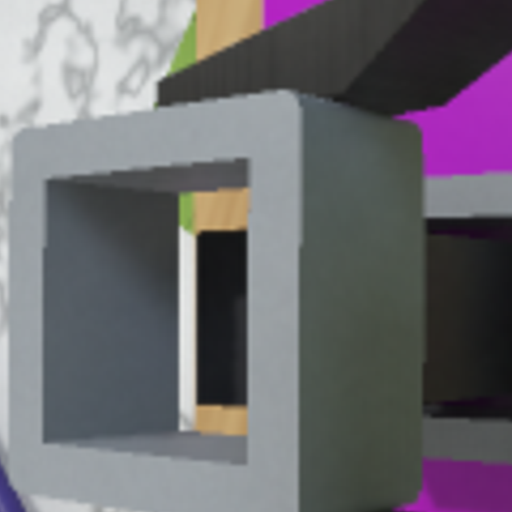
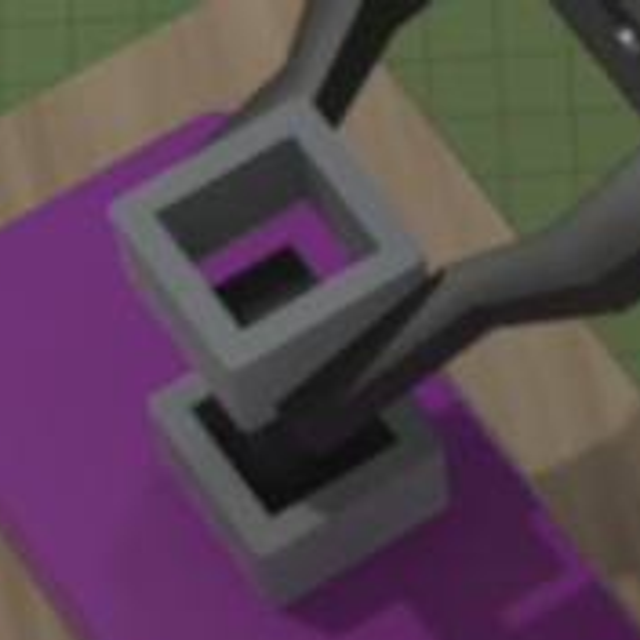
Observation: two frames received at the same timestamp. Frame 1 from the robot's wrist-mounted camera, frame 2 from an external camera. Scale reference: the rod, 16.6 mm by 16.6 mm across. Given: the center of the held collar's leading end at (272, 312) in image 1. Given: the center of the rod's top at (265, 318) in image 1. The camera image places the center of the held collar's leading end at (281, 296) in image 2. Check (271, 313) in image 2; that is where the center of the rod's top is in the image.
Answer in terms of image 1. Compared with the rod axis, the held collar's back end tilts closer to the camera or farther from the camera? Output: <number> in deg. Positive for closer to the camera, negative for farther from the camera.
0

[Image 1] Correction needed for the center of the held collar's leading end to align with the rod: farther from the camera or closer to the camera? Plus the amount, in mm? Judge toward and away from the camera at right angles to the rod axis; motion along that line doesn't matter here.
farther, 2.2 mm

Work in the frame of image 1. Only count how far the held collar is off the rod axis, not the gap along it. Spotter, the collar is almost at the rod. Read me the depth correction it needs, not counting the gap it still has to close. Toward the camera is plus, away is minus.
-2.2 mm

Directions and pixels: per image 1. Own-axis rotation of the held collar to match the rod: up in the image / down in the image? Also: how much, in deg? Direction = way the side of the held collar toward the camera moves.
0°
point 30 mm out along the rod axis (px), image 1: (12, 319)
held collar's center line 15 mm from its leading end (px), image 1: (156, 311)
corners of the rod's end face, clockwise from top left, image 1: (197, 231), (340, 224), (339, 413), (196, 404)
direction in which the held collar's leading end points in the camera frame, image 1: [0.63, 0.01, 0.78]
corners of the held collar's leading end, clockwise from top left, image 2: (123, 271), (315, 160), (439, 320), (245, 435)
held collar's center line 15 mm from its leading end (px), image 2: (269, 239)
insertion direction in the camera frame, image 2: [-0.03, 0.39, 0.92]
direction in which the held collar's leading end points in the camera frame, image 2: [-0.02, 0.39, 0.92]
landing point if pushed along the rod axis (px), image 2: (282, 302)
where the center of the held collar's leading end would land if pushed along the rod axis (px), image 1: (284, 312)

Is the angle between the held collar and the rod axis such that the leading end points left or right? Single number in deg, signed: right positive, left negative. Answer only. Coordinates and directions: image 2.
0
